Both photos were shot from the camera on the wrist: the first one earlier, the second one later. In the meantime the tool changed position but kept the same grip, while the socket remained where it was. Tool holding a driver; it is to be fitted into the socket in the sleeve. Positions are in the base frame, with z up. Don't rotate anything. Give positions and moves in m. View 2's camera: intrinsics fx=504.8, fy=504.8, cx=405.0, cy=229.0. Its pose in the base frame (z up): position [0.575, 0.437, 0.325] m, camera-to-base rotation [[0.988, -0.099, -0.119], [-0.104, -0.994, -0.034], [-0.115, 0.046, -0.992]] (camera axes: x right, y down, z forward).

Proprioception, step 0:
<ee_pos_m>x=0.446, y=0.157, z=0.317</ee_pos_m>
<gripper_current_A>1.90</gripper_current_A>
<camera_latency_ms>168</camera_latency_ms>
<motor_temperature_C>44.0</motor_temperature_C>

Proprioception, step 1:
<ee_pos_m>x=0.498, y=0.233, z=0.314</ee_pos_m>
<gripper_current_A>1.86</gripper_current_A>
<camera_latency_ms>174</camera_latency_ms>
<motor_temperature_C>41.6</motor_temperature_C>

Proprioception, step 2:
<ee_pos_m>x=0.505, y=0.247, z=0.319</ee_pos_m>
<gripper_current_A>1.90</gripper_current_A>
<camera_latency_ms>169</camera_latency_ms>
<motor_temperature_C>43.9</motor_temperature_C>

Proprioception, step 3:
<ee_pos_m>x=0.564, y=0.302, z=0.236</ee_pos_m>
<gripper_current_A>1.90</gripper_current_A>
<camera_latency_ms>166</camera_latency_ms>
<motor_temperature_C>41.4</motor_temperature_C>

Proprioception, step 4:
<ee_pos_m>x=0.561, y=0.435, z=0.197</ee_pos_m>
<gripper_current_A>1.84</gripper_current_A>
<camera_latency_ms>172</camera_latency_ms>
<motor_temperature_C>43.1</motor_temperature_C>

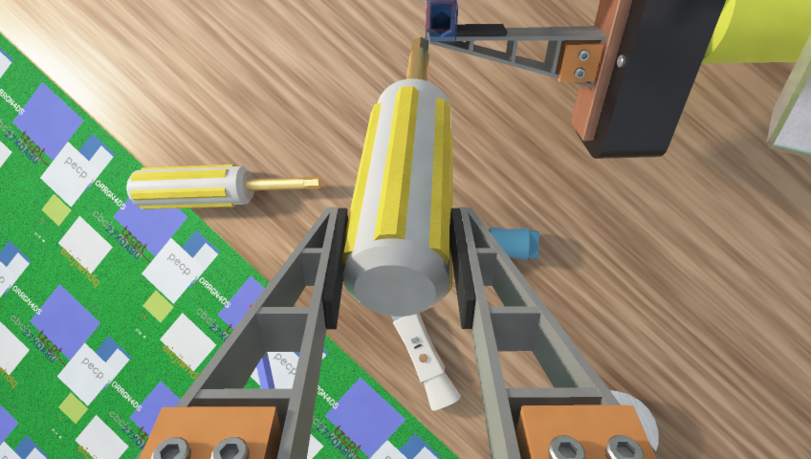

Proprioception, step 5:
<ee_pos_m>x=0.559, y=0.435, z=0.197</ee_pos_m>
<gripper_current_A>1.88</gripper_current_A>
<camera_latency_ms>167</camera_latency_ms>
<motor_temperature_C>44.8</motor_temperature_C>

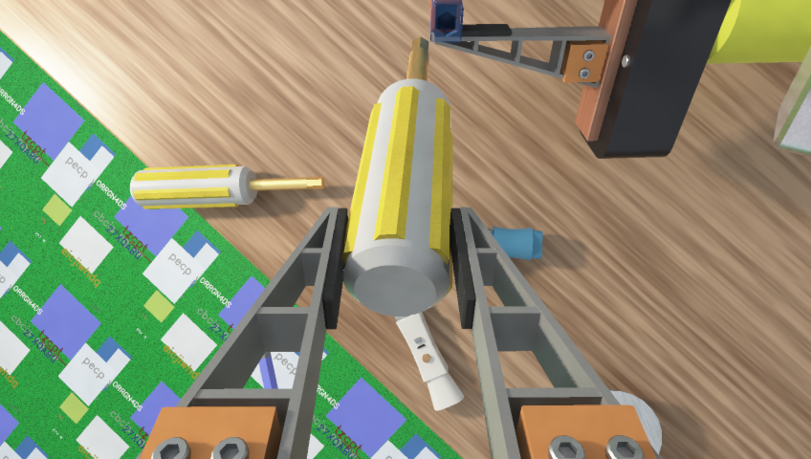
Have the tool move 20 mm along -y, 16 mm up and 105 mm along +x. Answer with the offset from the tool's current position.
x=0.105, y=-0.020, z=0.016
